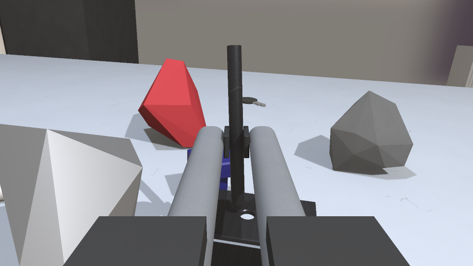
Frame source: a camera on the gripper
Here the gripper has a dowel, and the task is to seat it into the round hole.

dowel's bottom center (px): (238,208)
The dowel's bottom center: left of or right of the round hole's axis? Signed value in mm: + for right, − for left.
-4.3
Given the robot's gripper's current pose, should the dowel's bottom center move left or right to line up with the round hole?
right
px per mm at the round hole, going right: 2.2
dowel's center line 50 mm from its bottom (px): (235,97)
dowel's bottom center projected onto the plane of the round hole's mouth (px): (237,213)
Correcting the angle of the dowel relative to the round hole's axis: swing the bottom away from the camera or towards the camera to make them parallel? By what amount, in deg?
away, 12.4°
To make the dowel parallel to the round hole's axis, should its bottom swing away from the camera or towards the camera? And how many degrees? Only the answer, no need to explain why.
away, 12.4°
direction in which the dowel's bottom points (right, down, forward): [0.02, 0.99, 0.15]
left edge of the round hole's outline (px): (240,213)
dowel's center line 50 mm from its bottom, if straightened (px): (243,102)
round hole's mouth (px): (247,214)
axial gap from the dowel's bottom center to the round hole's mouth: 2.4 mm
